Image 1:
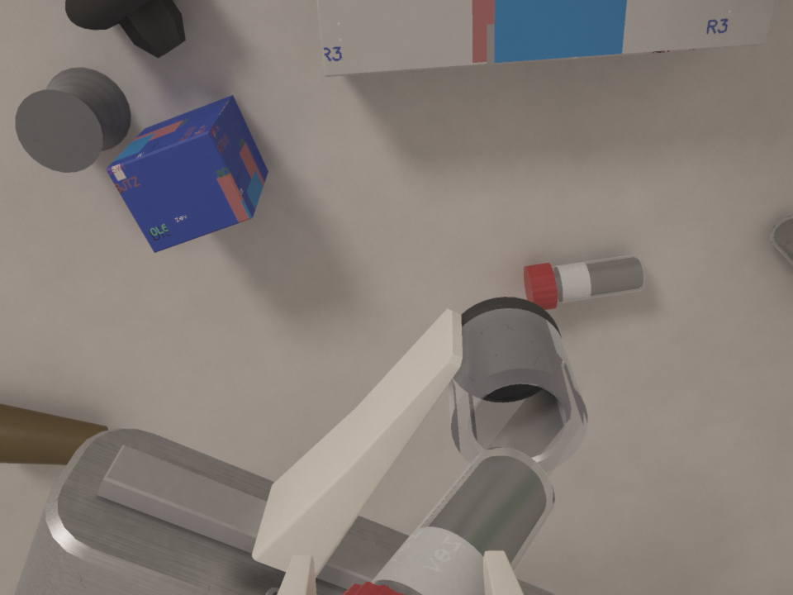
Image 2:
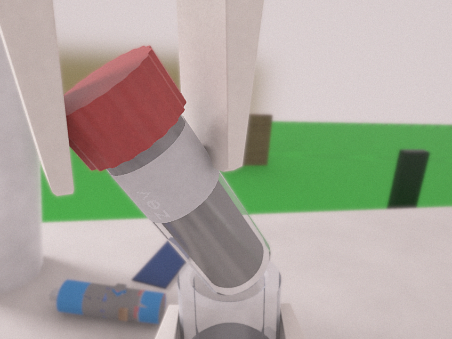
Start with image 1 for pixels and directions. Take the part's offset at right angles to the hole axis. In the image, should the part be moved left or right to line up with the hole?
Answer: Right
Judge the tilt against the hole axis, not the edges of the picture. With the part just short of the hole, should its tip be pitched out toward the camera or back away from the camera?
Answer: Out toward the camera
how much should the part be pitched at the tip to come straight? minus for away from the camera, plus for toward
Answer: +8°
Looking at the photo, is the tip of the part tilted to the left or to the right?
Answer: To the right.
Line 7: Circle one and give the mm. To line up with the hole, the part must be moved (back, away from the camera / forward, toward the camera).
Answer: Forward, toward the camera, 6 mm
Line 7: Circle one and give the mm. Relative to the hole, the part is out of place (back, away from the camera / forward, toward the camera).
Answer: Back, away from the camera, 6 mm
